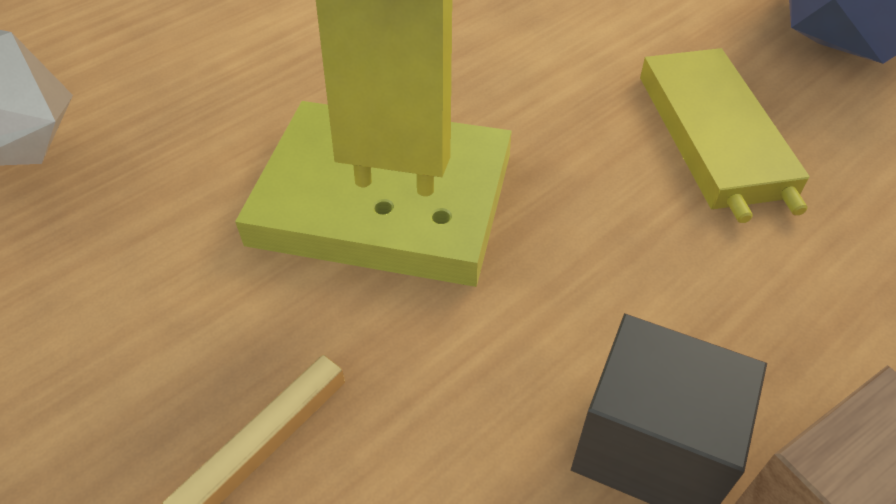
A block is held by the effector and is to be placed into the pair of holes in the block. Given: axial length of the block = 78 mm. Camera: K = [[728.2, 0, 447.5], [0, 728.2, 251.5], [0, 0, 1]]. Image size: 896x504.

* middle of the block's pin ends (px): (394,188)
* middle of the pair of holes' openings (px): (411,211)
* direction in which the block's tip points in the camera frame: [-0.01, 0.74, 0.67]
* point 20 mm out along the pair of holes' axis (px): (408,162)
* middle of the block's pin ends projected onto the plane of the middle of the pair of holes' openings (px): (397,224)
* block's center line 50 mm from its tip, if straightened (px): (379,31)
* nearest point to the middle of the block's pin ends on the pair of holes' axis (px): (409,175)

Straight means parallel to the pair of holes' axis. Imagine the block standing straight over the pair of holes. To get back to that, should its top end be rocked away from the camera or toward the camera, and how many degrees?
Toward the camera, 9 degrees.

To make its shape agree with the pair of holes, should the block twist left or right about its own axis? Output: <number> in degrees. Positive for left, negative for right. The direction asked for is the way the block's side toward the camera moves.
0

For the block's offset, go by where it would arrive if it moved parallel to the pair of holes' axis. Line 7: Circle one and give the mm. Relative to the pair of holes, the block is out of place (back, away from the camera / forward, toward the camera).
Forward, toward the camera, 5 mm

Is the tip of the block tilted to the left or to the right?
The tip is tilted to the left.
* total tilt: 9°
